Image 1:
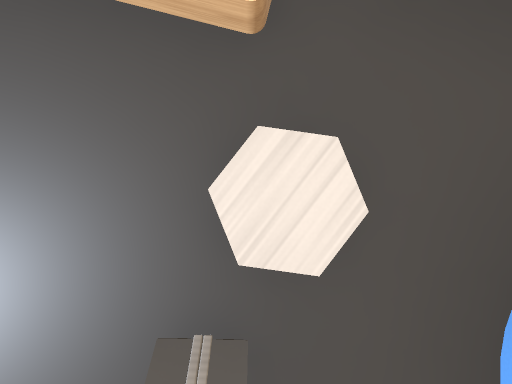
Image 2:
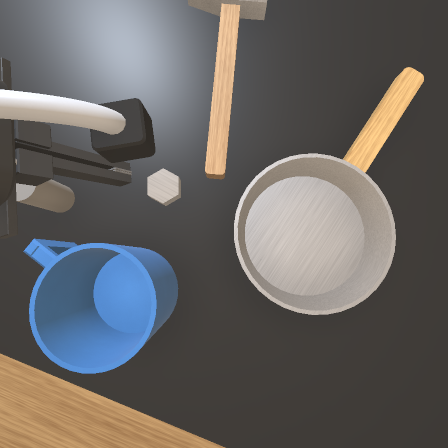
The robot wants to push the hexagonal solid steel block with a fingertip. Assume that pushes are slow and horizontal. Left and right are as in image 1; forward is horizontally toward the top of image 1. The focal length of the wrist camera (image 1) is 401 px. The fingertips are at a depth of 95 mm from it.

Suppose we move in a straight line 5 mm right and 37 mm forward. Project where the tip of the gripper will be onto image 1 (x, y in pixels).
[226, 203]

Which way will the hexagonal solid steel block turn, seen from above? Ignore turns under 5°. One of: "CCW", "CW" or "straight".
CW
